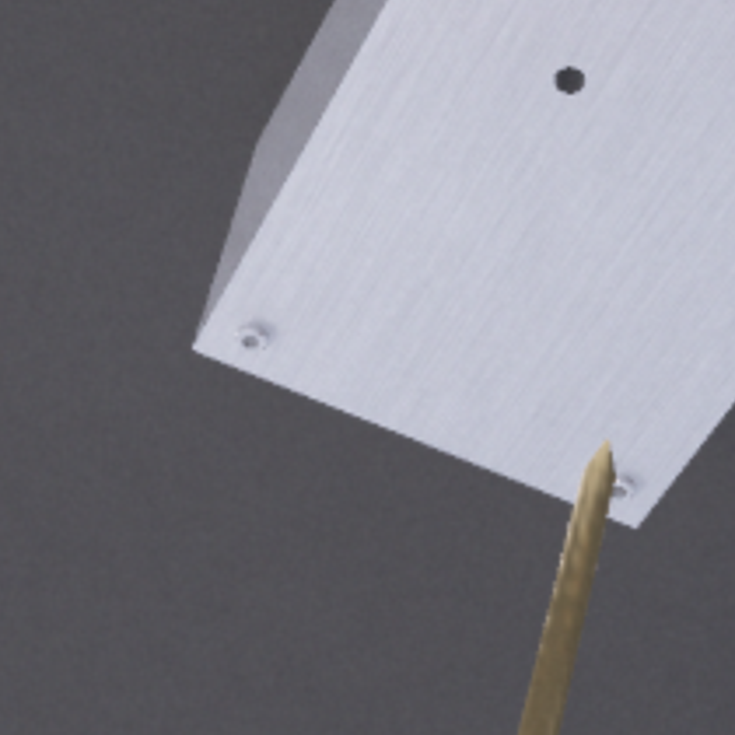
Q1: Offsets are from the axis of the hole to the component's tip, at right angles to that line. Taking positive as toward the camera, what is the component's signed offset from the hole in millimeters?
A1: -4 mm
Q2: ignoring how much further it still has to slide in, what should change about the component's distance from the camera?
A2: make it closer
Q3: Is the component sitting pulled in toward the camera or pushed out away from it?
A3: Pushed out away from the camera, 4 mm.
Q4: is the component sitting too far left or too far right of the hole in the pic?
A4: too far right
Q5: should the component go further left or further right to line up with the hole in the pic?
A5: further left
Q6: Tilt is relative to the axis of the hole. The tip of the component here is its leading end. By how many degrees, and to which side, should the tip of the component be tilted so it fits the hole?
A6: 8.3° to the left
